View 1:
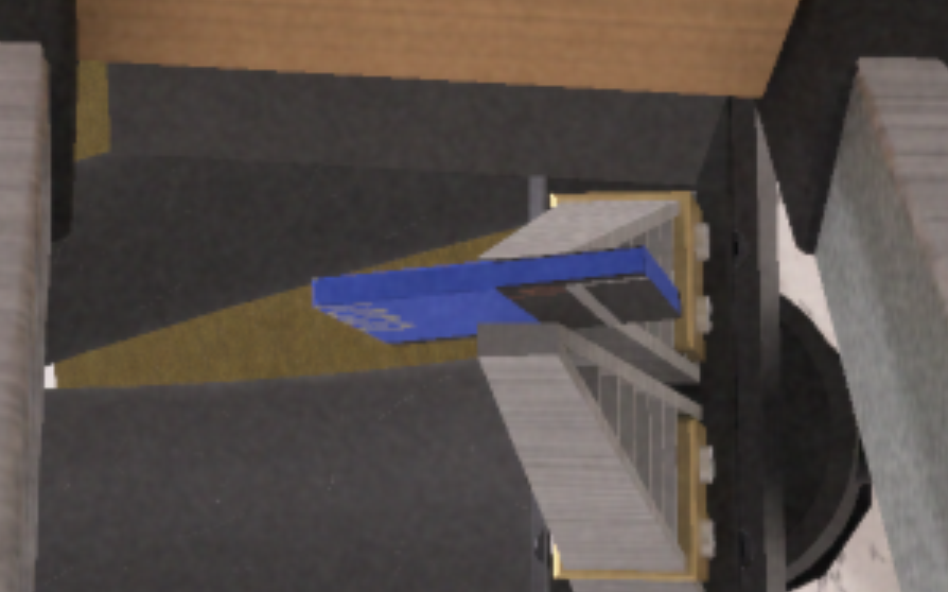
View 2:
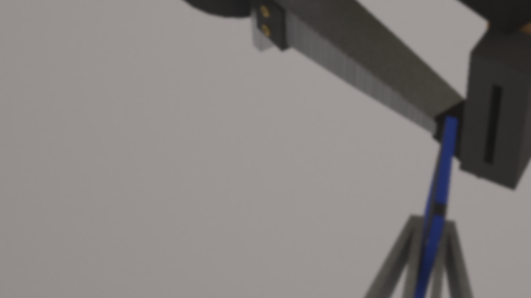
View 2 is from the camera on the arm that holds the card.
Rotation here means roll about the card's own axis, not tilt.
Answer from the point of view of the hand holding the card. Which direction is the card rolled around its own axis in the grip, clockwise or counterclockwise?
clockwise
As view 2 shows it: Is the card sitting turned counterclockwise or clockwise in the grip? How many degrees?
clockwise, 5°
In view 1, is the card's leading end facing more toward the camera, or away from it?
toward
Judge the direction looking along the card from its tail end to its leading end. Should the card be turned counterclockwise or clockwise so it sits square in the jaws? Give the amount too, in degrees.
counterclockwise, 5°
